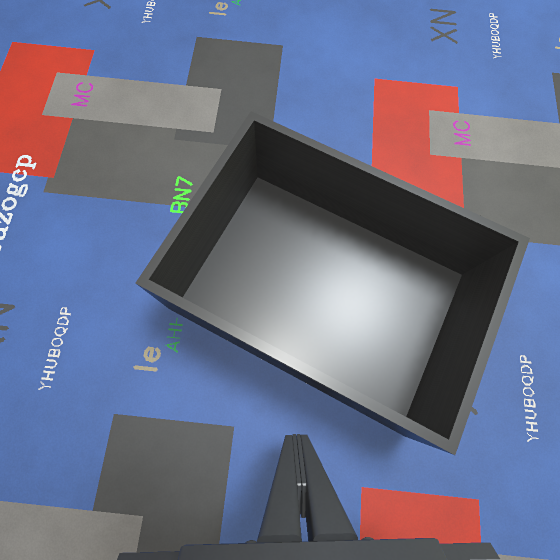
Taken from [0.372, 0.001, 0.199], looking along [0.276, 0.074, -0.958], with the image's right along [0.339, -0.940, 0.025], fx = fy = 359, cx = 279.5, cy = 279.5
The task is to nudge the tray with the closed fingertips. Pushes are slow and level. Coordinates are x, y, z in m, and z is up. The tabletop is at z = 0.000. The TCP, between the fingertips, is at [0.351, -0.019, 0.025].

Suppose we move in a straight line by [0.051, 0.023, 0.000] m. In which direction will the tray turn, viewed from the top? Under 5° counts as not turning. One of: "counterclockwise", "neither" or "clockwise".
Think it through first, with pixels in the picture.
The push goes from [296, 448] to [286, 323].
In the picture, it goes mostly up.
The center of mass is at [327, 281].
The push's line passes left of the center of mass.
Pushing up, left of the center of mass, turns it clockwise.
Answer: clockwise

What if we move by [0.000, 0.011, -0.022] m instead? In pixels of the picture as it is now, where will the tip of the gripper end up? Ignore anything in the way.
[271, 433]

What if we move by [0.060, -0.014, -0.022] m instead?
[353, 337]

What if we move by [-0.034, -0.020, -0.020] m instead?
[310, 532]

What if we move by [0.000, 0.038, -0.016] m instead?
[220, 415]

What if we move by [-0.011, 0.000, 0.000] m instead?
[288, 474]

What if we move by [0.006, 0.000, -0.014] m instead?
[297, 432]

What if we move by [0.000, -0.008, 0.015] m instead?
[316, 462]

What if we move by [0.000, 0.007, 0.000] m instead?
[281, 443]
